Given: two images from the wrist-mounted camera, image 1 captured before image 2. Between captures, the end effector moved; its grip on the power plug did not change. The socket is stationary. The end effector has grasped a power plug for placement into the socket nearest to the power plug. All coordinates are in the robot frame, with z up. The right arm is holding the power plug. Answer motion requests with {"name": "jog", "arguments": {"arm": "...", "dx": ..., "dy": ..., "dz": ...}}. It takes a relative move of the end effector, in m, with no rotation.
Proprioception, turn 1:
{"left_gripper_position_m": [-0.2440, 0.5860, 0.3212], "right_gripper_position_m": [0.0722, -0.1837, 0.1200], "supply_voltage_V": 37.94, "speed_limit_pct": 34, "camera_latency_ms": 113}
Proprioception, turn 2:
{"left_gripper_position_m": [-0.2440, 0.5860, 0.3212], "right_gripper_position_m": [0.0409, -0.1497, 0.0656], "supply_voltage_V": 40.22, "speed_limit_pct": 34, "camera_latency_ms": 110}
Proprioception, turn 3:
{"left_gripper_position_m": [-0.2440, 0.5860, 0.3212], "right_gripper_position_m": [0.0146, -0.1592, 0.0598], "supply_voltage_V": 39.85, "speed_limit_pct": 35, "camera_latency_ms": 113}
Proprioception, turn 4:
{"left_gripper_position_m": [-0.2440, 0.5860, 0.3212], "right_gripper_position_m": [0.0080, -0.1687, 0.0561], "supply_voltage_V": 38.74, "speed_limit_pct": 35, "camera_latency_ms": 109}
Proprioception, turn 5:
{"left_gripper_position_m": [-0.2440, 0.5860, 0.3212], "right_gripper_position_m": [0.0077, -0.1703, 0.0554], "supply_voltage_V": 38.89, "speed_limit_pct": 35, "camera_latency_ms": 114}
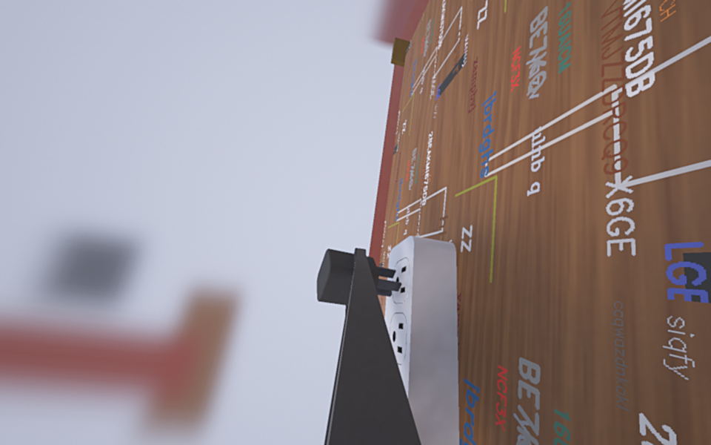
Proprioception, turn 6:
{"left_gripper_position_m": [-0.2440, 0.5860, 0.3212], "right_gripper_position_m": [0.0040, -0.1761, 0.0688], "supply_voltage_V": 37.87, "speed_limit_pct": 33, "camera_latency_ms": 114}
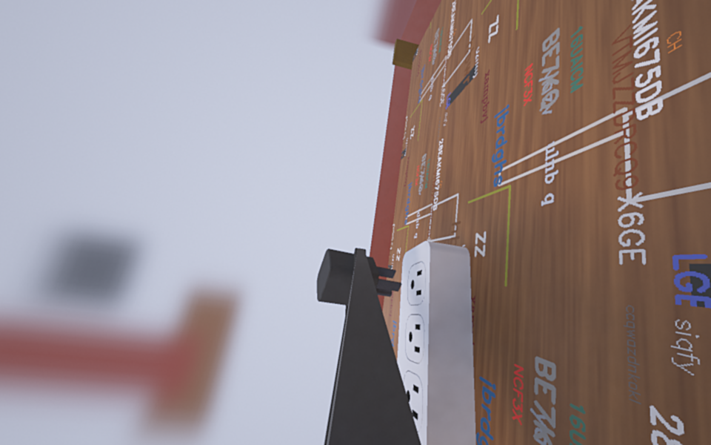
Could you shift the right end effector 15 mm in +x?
{"name": "jog", "arguments": {"arm": "right", "dx": 0.0150, "dy": 0.0000, "dz": 0.0000}}
